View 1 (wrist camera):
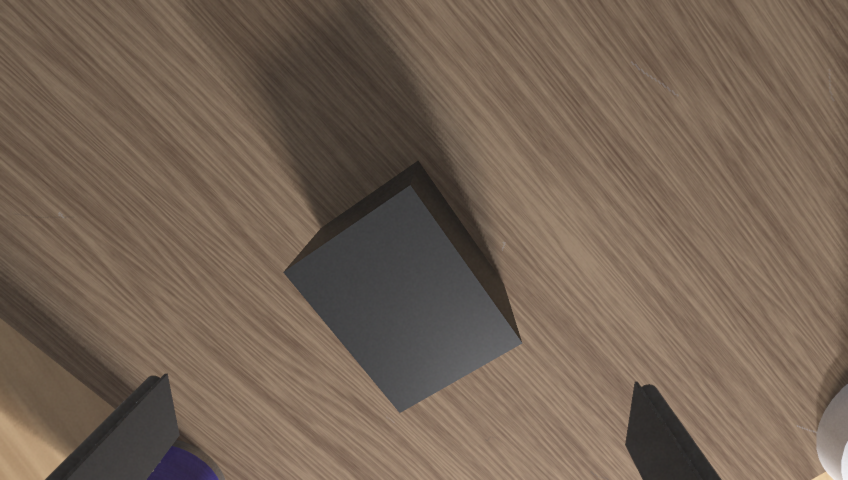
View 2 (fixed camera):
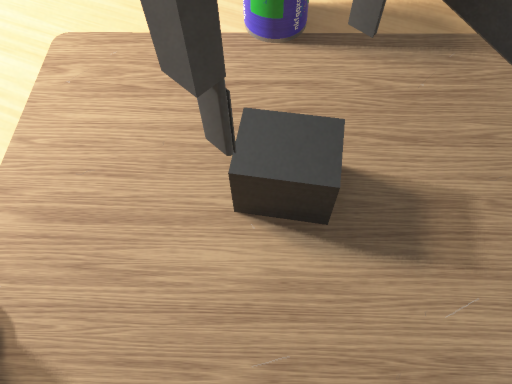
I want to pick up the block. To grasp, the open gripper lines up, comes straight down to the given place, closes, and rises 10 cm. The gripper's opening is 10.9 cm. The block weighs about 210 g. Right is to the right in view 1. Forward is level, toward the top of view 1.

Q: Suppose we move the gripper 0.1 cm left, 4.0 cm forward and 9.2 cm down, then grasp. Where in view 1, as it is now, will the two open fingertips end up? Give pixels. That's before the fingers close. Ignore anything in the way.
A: (277, 175) and (552, 175)

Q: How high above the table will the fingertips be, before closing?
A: 3.0 cm

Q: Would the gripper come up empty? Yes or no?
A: Yes
